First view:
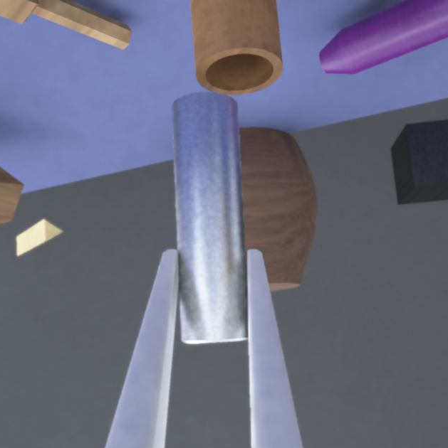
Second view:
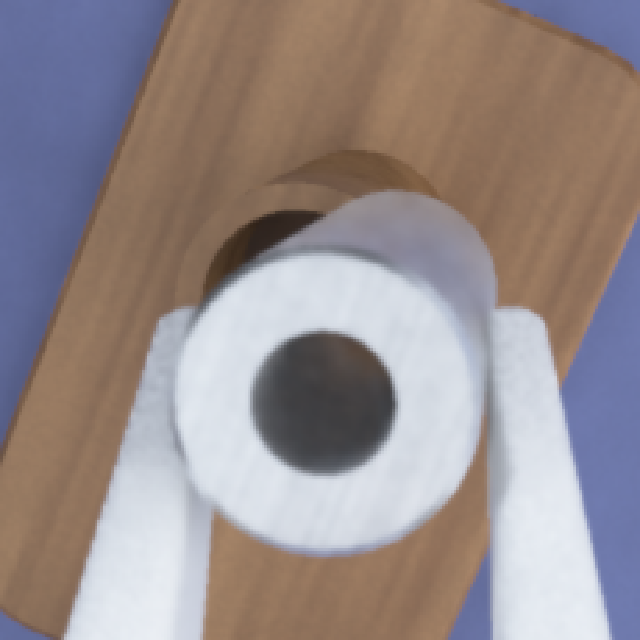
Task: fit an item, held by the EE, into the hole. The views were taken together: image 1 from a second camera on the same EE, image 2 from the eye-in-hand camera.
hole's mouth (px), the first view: [239, 73]
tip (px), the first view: [204, 107]
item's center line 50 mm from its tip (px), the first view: [214, 310]
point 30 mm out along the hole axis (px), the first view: [250, 192]
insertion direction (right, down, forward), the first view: [-0.08, -0.99, 0.13]
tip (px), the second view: [396, 291]
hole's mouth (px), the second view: [297, 307]
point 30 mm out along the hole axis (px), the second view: [235, 368]
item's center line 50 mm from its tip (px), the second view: [336, 383]
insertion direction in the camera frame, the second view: [0.08, -0.19, 0.98]
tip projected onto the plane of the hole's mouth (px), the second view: [404, 280]
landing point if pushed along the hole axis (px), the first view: [202, 81]

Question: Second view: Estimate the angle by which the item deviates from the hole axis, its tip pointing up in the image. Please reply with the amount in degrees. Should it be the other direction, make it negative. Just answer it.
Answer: -2.0

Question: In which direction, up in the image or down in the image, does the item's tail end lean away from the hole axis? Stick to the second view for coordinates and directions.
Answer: up

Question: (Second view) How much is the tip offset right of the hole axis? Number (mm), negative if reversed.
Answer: +9.1

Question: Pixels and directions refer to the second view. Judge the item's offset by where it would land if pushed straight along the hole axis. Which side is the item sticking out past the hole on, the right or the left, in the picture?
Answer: right

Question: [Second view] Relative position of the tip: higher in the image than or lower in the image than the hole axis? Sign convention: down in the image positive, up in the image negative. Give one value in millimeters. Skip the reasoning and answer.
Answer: -2.4

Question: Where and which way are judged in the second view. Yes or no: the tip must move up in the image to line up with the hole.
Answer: no

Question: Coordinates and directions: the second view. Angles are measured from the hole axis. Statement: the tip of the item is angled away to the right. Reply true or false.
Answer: false
